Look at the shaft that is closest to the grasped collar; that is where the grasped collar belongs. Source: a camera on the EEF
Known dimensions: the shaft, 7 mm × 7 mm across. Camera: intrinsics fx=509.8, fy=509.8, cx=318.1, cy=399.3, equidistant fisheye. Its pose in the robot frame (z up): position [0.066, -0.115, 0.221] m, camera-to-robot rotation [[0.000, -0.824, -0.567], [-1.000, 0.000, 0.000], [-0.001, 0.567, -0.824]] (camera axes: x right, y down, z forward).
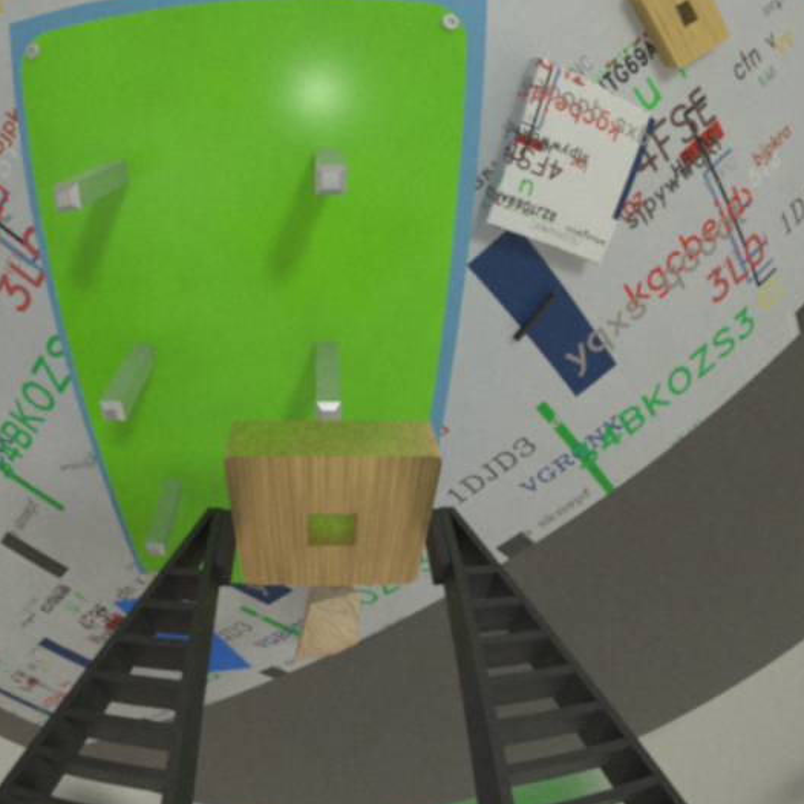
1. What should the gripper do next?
It's lined up and straight, so push it straight on.

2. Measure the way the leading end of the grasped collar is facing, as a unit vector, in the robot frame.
[0.00, 0.00, -1.00]

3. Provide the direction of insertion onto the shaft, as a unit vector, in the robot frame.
[0.00, 0.00, -1.00]

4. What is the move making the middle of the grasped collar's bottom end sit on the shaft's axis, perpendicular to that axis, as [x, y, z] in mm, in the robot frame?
[-0.9, 0.1, 0.0]
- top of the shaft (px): [328, 415]
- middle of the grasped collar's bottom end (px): [330, 492]
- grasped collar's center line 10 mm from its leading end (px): [331, 525]
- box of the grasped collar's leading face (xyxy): [230, 419, 433, 548]
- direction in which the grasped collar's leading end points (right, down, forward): [0.00, -0.57, 0.82]
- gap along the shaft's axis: 31 mm
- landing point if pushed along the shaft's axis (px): [328, 412]
